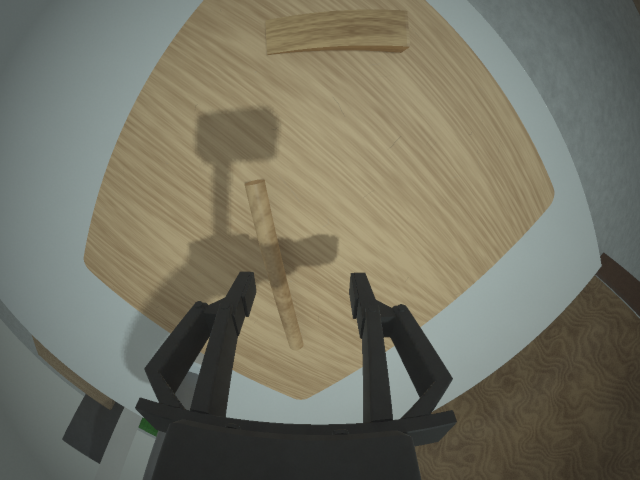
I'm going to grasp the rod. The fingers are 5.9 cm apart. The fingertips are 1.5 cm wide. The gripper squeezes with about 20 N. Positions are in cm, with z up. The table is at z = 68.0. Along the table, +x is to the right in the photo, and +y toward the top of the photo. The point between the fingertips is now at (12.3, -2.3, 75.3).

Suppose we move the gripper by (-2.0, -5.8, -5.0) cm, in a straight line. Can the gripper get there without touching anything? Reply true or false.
true
